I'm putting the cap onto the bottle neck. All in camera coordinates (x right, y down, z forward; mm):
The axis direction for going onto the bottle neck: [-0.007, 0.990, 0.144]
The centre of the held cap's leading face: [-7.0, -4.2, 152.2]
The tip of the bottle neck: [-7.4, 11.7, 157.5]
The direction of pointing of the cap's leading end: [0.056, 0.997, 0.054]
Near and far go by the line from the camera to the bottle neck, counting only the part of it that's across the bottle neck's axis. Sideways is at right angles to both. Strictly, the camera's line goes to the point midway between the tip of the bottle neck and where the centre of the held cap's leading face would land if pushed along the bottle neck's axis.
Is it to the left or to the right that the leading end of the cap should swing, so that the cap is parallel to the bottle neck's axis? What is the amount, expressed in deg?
3° left

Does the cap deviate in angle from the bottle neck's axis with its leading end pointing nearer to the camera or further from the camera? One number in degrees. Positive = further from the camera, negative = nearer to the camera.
-5

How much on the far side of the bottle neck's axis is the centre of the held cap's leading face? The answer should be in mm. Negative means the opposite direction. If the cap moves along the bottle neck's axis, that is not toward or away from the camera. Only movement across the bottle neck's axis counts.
-3.0
